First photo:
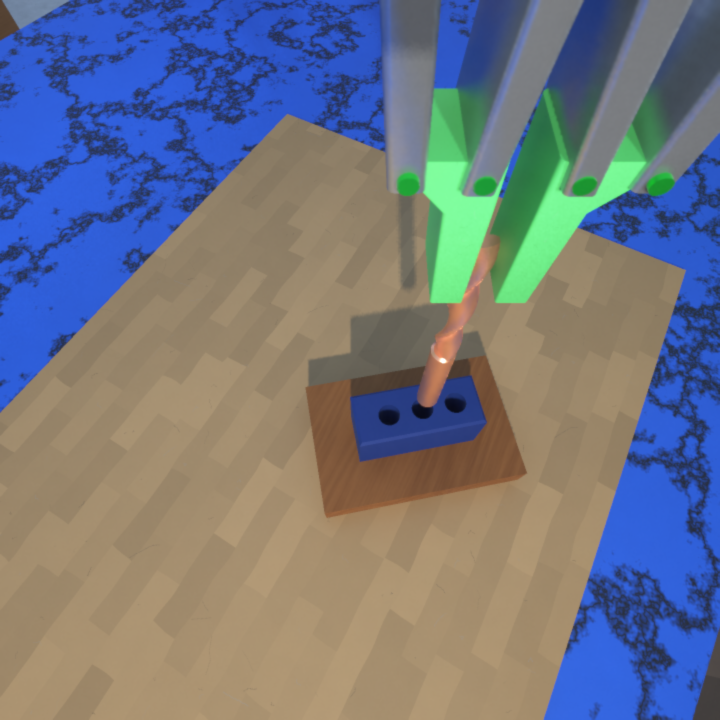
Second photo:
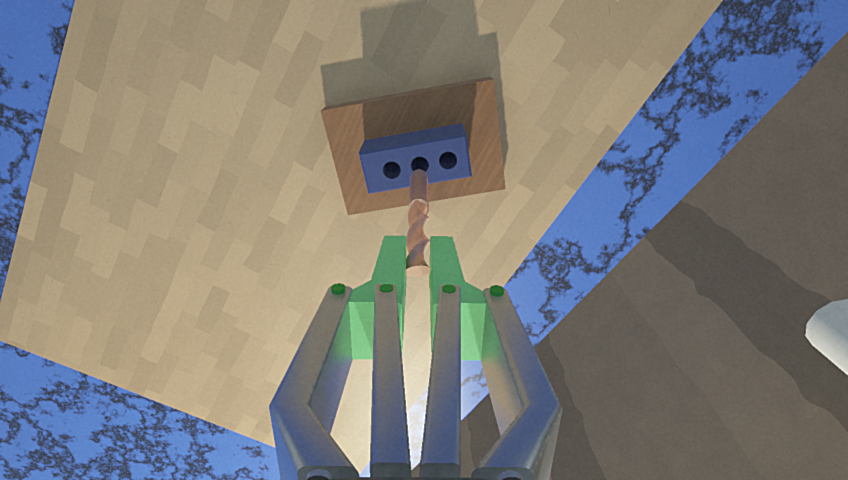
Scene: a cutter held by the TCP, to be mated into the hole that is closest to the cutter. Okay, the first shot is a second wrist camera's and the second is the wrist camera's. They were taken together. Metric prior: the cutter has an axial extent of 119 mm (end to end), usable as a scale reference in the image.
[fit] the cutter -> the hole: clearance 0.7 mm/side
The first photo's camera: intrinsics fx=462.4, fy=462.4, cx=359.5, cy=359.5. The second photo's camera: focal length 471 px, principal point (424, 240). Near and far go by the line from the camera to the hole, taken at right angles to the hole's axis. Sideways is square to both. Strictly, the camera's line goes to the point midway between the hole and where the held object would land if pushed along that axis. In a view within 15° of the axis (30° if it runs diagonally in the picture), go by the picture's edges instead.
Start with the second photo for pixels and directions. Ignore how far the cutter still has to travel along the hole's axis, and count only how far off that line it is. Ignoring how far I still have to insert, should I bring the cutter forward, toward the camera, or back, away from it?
I should bring it forward.

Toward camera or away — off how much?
2 mm away from the camera.

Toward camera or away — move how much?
2 mm toward the camera.
